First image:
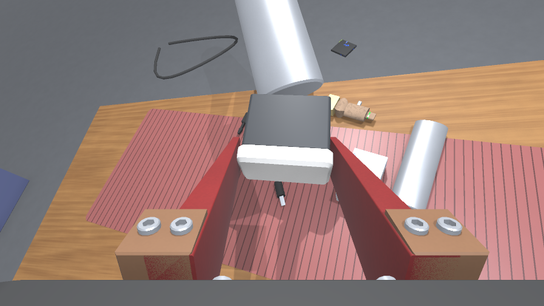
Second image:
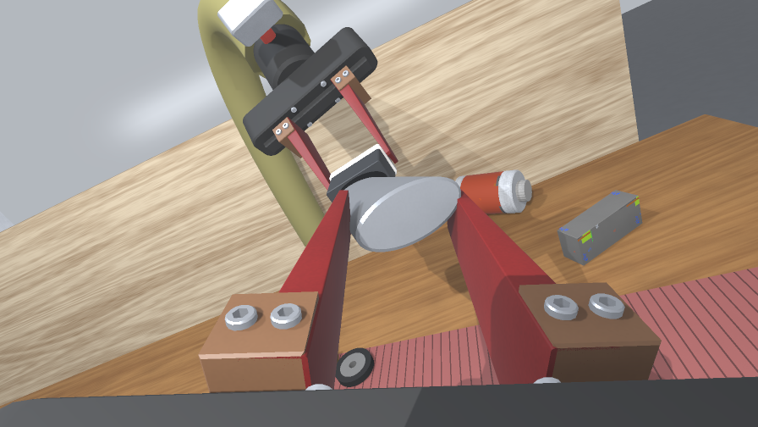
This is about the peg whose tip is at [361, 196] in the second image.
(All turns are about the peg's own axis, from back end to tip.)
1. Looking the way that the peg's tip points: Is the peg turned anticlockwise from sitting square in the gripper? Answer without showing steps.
yes

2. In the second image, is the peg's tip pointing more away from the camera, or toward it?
away

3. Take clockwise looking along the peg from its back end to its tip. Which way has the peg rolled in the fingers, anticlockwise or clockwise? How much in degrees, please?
anticlockwise, 25.0°
